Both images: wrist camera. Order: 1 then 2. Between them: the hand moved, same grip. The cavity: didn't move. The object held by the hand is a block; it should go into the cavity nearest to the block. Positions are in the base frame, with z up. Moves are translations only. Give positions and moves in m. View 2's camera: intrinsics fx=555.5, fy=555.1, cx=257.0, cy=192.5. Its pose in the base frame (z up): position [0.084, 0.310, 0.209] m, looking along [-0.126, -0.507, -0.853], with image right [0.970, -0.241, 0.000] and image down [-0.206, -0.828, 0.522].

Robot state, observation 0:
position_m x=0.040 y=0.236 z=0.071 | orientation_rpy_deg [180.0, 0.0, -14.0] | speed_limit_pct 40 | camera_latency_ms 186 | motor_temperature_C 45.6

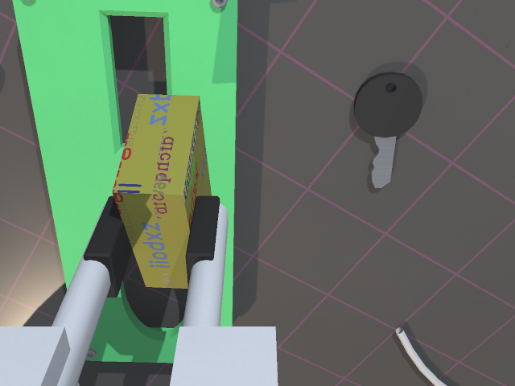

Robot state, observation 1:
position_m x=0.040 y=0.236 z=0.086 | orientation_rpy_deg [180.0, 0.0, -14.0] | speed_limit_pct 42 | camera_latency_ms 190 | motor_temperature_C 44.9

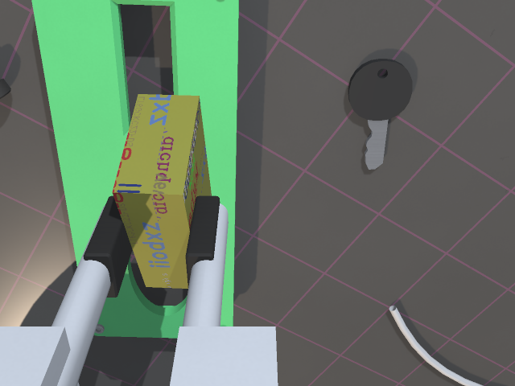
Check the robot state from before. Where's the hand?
x=0.040 y=0.236 z=0.086

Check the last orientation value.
[180.0, 0.0, -14.0]

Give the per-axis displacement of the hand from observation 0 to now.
x=0.000 y=0.000 z=0.015
